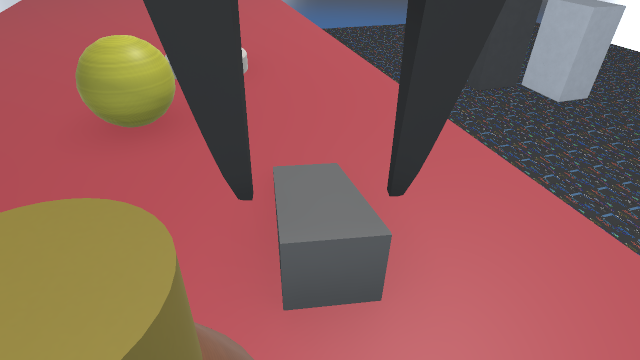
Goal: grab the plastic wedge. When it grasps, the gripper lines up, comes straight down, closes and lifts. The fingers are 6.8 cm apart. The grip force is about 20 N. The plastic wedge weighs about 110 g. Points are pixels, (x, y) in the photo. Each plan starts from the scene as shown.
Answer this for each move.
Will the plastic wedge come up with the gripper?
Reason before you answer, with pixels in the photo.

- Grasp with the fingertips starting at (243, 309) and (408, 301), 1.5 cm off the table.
Way in: clear.
Between the pads: nothing. They close 0.6 cm to the side of it.
Answer: No.

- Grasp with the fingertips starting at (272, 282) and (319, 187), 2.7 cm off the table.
Way in: clear.
The fingers overlap it by 1.3 cm from their tips.
They meet a corner or a slope.
That's too steep for friction to hold.
Answer: No.

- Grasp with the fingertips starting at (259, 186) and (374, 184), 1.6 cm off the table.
Way in: clear.
The fingers overlap it by 0.3 cm from their tips.
Width at the pads: 4.5 cm
Once gripped, the pads press on it head-on.
Weight: about 110 g
Center of mass: (320, 222), 3.2 cm horizontally from the middle of where it's gripped
The pads can hold that.
Answer: Yes.

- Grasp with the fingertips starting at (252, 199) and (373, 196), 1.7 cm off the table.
Way in: clear.
The fingers overlap it by 0.7 cm from their tips.
Width at the pads: 4.5 cm
Once gripped, the pads press on it about 5° from head-on.
Weight: about 110 g
Center of mass: (320, 222), 1.8 cm horizontally from the middle of where it's gripped
The pads can hold that.
Answer: Yes.

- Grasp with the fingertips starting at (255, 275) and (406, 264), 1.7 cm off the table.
Way in: clear.
The fingers overlap it by 2.4 cm from their tips.
Width at the pads: 4.5 cm
Once gripped, the pads press on it head-on.
Weight: about 110 g
Center of mass: (320, 222), 3.6 cm horizontally from the middle of where it's gripped
The pads can hold that.
Answer: Yes.

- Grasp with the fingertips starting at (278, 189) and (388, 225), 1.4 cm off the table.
Way in: a finger hits the plastic wedge at (275, 186).
Answer: No.

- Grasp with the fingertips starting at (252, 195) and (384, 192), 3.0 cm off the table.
Way in: clear.
Between the pads: nothing. They close 0.2 cm short of it.
Answer: No.

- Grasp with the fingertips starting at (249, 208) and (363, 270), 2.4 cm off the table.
Way in: a finger hits the plastic wedge at (372, 236).
Answer: No.
